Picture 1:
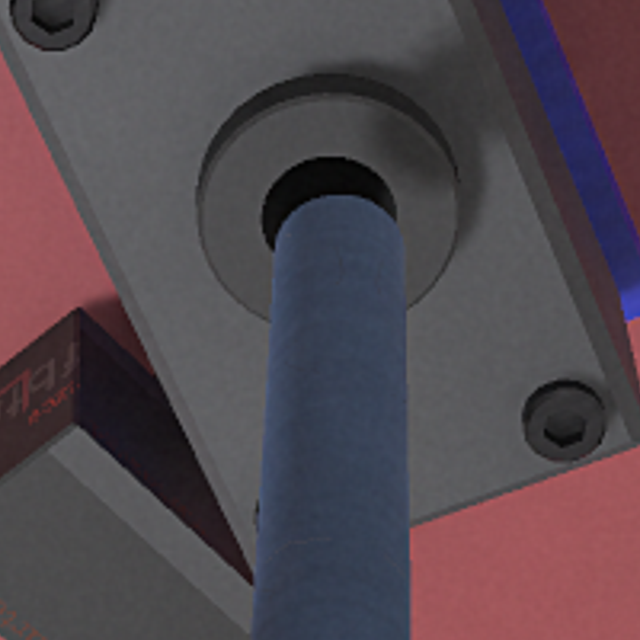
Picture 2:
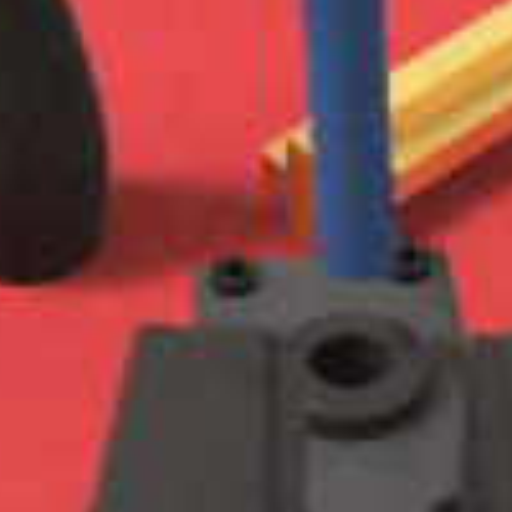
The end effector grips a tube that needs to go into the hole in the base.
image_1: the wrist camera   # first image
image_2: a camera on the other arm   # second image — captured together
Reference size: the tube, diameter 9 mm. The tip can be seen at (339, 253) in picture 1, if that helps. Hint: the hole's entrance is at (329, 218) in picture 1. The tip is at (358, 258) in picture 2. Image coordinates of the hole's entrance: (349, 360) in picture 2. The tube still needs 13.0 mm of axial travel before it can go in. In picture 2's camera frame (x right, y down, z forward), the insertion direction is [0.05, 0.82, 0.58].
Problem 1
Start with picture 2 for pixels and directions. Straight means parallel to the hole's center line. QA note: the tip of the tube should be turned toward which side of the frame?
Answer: Left
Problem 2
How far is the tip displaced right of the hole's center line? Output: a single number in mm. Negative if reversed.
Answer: +1.3
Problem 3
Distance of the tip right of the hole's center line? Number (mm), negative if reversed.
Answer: +1.3
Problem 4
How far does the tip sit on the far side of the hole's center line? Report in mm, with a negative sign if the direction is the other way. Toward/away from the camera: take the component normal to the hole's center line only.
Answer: +2.9
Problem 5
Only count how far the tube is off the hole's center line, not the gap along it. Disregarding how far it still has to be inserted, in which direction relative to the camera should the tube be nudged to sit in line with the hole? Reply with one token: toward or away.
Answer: toward
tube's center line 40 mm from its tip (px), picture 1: (333, 545)
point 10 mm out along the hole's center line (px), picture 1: (332, 277)
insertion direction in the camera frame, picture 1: [0.05, -0.48, 0.88]
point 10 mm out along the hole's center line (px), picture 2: (347, 294)
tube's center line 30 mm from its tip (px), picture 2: (344, 40)
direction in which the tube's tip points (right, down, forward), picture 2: [0.09, 0.82, 0.57]
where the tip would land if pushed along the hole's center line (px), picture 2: (360, 344)
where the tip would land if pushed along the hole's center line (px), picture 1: (335, 178)
